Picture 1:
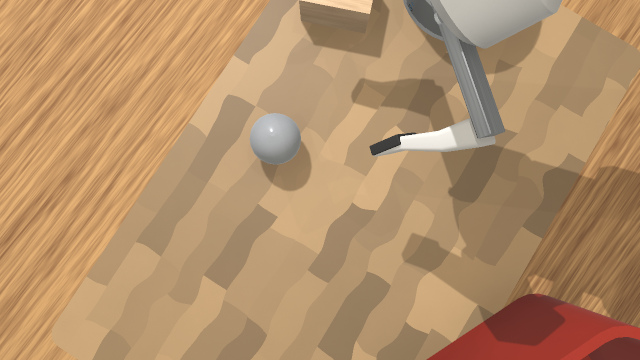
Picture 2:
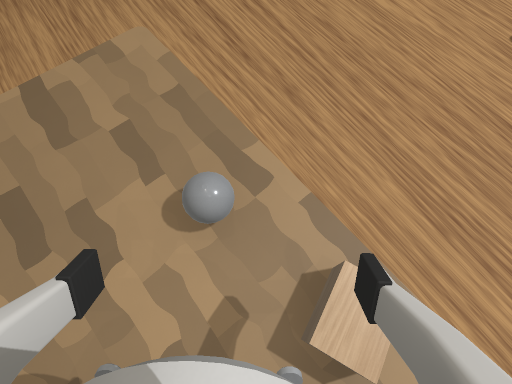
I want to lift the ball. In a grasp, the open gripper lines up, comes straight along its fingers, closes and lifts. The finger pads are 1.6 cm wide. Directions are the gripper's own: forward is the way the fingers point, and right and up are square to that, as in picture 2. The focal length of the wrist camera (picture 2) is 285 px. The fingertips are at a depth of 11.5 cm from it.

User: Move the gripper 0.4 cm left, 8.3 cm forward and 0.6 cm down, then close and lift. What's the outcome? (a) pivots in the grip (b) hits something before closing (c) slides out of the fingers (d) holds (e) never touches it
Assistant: d

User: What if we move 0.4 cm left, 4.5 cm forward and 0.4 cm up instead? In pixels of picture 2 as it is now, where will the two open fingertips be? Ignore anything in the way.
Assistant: [134, 211] and [323, 214]

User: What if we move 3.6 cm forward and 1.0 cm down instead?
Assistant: [139, 243] and [332, 246]

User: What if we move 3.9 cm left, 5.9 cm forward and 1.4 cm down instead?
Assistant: [91, 227] and [259, 230]

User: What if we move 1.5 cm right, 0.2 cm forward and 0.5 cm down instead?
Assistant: [141, 276] and [389, 279]

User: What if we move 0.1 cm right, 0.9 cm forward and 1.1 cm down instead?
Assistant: [119, 275] and [349, 279]

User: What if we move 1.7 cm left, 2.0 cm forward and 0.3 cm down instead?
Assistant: [88, 246] and [305, 250]

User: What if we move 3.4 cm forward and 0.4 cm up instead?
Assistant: [134, 219] and [336, 222]

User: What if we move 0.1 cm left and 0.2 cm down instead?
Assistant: [100, 271] and [354, 275]
